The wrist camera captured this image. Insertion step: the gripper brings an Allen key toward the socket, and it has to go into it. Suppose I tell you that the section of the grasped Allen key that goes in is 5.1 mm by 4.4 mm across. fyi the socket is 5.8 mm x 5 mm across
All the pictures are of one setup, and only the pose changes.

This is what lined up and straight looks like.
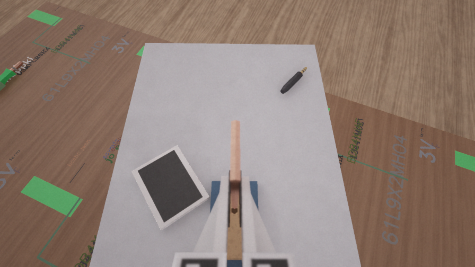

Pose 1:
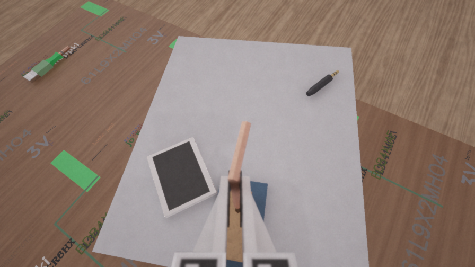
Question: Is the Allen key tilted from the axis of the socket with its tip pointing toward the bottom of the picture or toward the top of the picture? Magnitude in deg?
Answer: up, 1°
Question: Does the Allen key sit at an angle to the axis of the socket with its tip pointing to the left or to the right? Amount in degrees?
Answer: left, 2°
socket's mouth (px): (238, 209)

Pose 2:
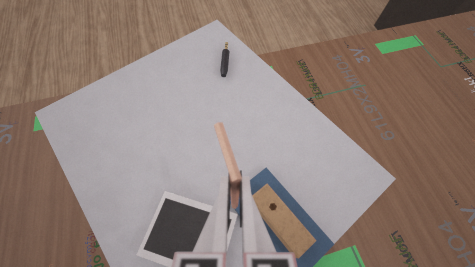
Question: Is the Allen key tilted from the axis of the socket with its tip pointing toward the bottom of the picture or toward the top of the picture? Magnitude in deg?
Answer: 0°
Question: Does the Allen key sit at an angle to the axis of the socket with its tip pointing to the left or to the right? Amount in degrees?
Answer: 0°
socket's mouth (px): (273, 206)

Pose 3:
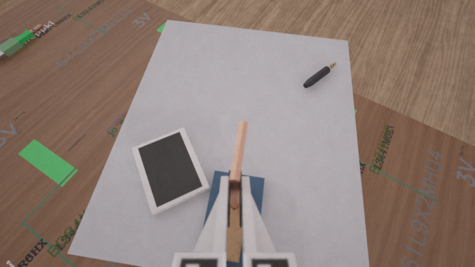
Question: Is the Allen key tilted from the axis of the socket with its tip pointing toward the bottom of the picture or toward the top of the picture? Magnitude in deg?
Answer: 0°
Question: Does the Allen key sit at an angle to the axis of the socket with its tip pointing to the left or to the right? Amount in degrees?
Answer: 0°
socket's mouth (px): (234, 205)
